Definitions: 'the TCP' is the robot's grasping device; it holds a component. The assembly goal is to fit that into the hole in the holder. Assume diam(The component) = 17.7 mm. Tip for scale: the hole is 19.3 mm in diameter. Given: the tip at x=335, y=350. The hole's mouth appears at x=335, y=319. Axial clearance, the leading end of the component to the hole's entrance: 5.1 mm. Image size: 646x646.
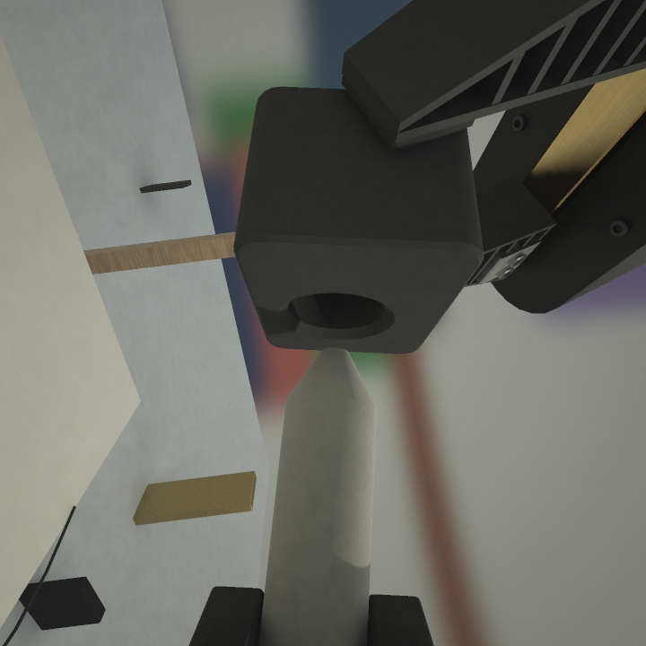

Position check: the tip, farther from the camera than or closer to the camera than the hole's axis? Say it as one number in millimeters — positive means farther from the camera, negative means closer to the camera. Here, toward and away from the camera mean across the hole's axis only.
4.3
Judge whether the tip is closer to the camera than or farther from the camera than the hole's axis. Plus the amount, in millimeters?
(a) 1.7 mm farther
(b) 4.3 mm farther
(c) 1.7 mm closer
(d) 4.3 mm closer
b
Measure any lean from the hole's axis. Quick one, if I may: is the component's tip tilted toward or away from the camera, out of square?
Toward
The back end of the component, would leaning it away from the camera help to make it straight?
No
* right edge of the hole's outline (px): x=384, y=321
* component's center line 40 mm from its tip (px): x=317, y=577
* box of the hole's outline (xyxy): [287, 297, 385, 336]
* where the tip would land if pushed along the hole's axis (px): x=336, y=327
